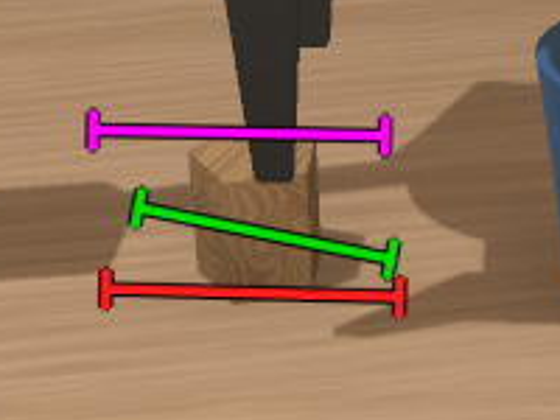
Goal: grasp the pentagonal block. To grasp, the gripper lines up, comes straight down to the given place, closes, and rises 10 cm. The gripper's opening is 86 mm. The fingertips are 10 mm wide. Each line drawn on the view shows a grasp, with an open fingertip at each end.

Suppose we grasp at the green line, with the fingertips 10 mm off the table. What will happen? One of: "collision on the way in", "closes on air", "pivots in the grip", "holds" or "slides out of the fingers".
holds
